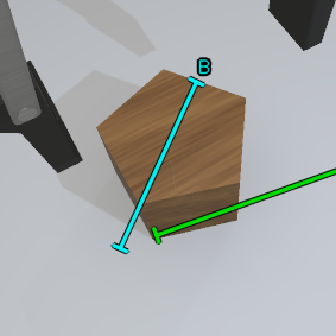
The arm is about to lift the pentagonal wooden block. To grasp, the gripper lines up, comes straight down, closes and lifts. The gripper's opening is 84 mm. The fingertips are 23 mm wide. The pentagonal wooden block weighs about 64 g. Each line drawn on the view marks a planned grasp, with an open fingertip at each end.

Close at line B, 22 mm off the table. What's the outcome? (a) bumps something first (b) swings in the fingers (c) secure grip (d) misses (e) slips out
c
